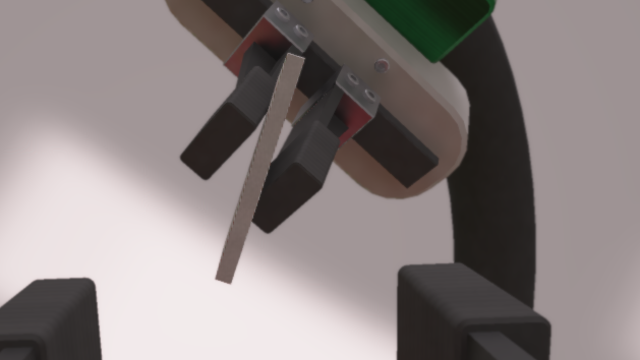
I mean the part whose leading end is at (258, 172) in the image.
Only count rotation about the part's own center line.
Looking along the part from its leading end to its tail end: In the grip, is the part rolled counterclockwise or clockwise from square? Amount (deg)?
Counterclockwise, 23°
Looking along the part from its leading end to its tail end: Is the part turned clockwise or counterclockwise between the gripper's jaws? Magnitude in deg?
Counterclockwise, 23°
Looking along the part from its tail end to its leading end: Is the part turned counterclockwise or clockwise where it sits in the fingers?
Clockwise
